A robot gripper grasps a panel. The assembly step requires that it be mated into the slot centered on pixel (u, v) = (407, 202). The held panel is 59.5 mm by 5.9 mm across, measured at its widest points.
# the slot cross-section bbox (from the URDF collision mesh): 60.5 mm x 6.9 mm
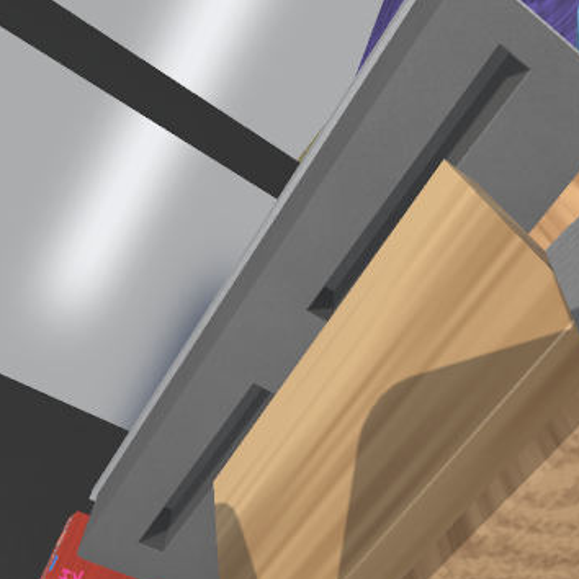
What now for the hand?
Swing the panel's tail end 9.1° left, pivoting on its leading end. Shift the panel 15.6 mm right and 2.9 mm towards the camera. Then guide it straight in.
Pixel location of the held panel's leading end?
[332, 346]
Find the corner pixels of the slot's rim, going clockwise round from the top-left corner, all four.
[500, 45], [530, 70], [334, 326], [307, 311]
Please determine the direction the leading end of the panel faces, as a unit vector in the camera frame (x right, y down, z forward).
[-0.20, -0.57, 0.79]
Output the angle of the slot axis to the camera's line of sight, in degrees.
21.8
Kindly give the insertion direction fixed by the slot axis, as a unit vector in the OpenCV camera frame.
[-0.05, -0.59, 0.80]
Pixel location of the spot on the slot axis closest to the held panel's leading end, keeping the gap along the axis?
[438, 313]
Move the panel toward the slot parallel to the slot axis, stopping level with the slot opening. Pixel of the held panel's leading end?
[329, 228]
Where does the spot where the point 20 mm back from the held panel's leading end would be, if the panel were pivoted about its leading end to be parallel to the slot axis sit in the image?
[334, 433]
